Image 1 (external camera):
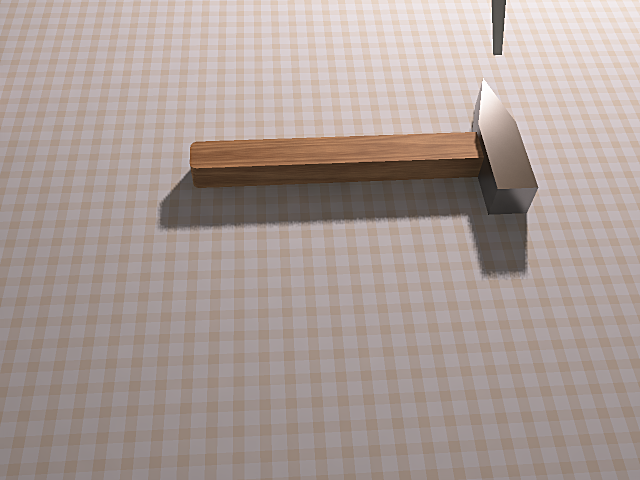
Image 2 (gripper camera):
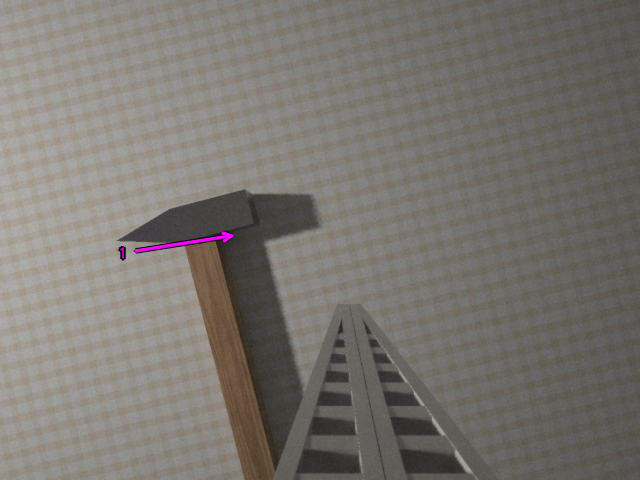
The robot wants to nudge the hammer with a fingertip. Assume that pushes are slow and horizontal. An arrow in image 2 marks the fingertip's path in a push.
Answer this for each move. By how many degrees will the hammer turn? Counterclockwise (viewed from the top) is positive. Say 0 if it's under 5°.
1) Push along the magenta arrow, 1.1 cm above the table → 18
